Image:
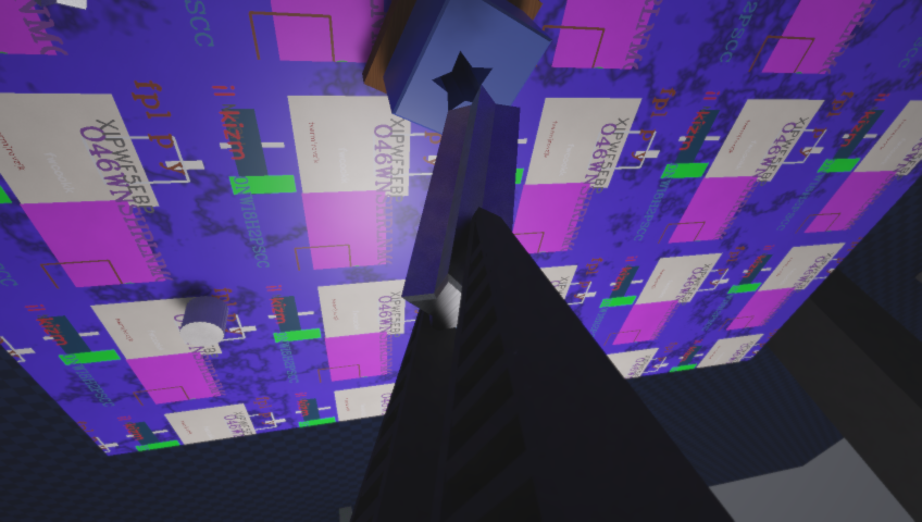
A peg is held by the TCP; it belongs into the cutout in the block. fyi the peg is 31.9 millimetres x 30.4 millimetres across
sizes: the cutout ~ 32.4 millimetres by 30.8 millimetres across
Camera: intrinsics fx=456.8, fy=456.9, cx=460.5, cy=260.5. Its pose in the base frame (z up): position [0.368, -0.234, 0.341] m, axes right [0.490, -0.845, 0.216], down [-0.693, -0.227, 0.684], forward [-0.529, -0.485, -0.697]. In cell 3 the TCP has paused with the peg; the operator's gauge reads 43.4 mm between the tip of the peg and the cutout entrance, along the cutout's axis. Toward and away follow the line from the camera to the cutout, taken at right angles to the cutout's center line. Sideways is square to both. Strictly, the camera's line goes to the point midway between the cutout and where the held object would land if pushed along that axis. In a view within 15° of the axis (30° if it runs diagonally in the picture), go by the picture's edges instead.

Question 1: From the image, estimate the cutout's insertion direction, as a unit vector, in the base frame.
[0.00, 0.00, -1.00]
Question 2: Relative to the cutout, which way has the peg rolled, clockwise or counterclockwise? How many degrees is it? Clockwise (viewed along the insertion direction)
Counterclockwise, 1.1°
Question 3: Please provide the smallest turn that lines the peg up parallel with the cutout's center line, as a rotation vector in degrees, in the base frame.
[14, 14, 0]
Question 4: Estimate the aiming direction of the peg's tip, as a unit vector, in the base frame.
[0.24, -0.24, -0.94]
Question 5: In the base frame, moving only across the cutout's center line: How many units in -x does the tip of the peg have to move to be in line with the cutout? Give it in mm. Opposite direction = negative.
2
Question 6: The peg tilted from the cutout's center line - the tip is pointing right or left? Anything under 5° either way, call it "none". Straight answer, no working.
Right
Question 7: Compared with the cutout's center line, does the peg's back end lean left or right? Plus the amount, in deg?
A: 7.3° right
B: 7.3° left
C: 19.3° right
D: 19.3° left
D
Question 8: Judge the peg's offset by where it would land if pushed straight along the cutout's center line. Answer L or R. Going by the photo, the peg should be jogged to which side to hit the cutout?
L
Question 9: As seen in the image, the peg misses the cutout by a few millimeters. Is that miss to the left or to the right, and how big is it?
To the right, 1 mm
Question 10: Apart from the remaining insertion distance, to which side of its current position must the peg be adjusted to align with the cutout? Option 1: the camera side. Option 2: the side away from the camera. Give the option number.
2
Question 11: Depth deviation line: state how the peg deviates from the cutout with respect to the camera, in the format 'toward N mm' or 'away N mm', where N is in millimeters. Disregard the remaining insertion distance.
toward 2 mm
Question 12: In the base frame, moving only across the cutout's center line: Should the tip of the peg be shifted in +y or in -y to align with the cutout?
-y
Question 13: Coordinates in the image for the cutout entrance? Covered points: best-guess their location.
(463, 83)
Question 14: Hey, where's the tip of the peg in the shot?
(484, 118)
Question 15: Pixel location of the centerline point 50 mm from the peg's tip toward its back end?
(473, 190)
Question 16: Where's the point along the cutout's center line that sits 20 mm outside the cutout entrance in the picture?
(472, 100)
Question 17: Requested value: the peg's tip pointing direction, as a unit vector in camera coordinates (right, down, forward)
[0.12, -0.75, 0.65]
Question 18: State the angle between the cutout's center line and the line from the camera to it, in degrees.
26.4°
